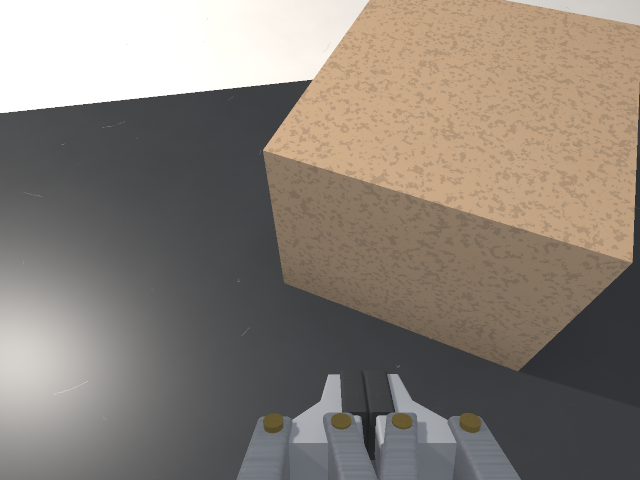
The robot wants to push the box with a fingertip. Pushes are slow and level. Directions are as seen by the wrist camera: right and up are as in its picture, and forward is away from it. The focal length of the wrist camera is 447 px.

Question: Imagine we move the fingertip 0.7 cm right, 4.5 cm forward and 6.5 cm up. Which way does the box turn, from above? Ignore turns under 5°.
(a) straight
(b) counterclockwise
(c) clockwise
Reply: c
